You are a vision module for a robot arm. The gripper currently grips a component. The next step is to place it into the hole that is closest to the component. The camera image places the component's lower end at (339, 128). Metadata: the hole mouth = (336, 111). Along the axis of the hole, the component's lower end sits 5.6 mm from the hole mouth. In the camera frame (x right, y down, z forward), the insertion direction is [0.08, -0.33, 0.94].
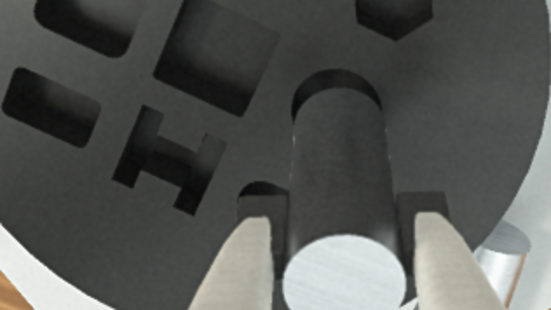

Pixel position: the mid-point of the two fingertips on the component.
(341, 206)

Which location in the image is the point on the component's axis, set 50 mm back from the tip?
(342, 236)

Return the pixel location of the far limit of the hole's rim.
(328, 152)

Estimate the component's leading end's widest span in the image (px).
91 px

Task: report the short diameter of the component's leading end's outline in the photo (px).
80 px

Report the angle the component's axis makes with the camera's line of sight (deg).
28°

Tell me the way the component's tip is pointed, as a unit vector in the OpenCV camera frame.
[-0.01, -0.41, 0.91]

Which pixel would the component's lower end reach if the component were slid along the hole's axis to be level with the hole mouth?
(341, 121)

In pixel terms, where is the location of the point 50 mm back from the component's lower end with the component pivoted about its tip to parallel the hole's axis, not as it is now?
(322, 217)

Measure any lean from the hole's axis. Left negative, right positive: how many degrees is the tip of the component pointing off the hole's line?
-6°

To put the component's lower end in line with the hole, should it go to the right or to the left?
left

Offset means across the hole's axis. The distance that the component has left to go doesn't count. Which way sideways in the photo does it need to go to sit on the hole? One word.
left

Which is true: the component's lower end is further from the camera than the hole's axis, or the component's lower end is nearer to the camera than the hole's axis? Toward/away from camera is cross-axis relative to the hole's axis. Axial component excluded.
further

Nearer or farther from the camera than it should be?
farther

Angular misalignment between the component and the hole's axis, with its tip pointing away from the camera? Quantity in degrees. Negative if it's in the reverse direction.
-4
